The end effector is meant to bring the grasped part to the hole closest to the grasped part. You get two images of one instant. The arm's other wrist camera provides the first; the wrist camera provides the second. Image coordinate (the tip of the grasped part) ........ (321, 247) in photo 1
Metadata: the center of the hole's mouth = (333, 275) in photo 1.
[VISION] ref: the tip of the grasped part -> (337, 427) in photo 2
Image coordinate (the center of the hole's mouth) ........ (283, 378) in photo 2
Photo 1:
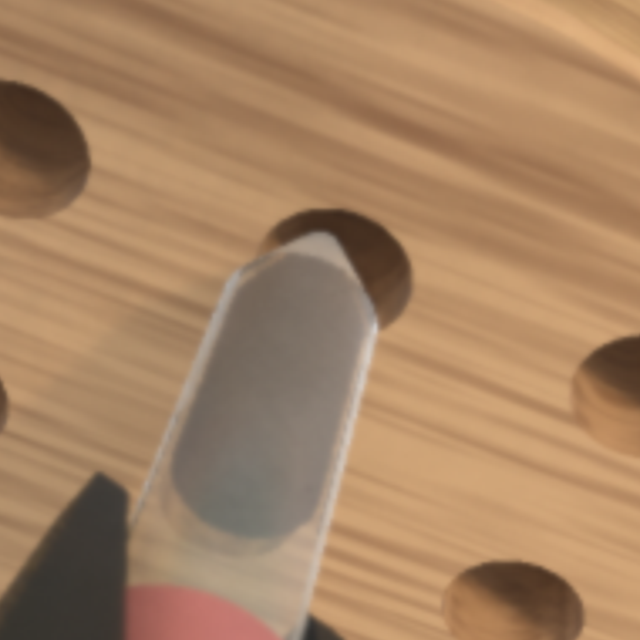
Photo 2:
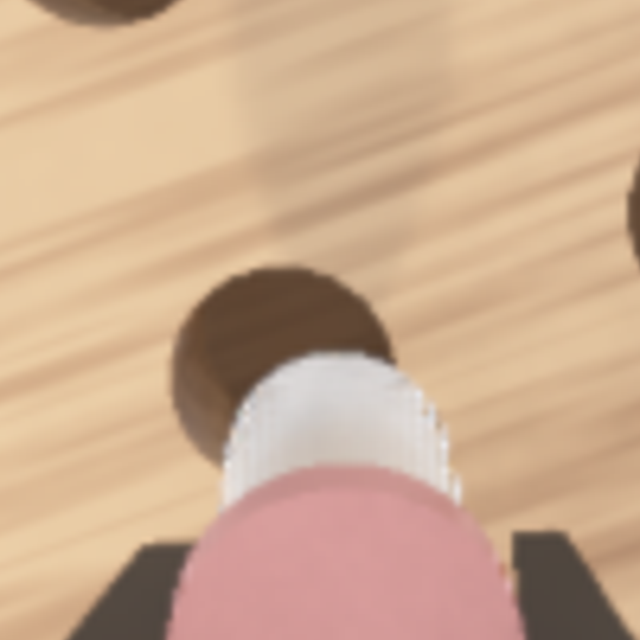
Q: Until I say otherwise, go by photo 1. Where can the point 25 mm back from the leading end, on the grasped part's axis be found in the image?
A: (279, 375)
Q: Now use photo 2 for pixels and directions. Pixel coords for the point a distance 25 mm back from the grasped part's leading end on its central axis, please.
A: (340, 489)
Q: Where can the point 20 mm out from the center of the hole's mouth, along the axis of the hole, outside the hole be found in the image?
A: (269, 416)
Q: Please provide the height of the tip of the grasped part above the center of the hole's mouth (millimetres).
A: 2.8
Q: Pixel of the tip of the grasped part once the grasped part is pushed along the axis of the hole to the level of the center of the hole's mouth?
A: (338, 422)
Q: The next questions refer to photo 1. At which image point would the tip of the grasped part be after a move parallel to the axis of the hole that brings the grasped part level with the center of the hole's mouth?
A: (324, 234)
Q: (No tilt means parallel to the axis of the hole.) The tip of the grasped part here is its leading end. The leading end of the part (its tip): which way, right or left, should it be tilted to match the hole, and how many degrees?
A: Left, 2°
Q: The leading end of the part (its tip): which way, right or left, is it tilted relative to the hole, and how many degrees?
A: Right, 2°
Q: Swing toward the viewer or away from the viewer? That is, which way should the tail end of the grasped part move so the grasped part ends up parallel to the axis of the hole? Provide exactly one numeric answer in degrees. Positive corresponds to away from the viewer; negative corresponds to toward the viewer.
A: +2
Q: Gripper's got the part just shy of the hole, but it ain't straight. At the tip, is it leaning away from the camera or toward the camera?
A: Away
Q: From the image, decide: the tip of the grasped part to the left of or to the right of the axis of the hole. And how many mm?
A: 2.2 mm left
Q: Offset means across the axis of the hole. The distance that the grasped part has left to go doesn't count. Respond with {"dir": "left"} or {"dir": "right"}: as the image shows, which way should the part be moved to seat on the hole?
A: {"dir": "right"}
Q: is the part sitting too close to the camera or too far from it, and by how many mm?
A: too close to the camera, 5.2 mm
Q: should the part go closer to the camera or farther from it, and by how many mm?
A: farther from the camera, 5.2 mm
